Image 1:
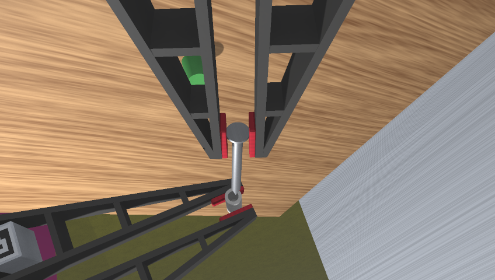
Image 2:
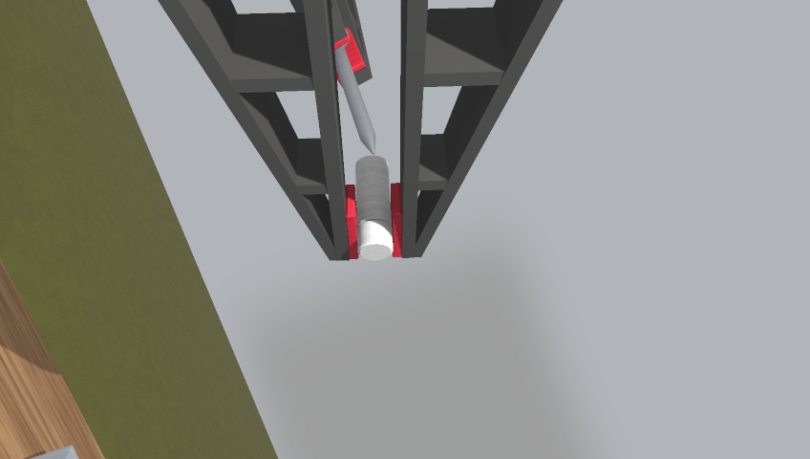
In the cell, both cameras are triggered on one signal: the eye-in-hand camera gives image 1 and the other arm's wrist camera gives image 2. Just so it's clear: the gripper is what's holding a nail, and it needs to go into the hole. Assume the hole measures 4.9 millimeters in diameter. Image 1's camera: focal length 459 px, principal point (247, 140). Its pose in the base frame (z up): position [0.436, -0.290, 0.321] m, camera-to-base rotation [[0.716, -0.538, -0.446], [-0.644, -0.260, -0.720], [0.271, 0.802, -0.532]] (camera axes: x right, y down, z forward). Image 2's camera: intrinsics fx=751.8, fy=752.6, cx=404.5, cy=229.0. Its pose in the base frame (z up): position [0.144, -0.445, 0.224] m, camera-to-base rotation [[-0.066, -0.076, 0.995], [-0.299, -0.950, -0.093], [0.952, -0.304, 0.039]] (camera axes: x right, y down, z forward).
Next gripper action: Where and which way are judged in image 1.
Swing the nail's rear end 14° down in the image, pivoting on its tip. Move the nail 1.3 mm left. Then slide it straight in.
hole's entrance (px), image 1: (233, 196)
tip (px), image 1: (235, 194)
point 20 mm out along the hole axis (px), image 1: (232, 185)
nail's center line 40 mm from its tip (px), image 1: (237, 145)
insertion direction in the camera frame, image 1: [0.00, 0.35, 0.94]
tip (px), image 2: (373, 153)
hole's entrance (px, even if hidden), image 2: (371, 165)
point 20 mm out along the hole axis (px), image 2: (369, 102)
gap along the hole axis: 4.5 mm
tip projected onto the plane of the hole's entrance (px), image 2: (374, 168)
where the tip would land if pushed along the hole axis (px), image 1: (236, 196)

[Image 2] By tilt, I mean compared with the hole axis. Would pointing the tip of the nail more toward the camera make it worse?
Yes

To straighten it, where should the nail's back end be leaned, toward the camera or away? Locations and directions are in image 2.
It should be leaned toward the camera.
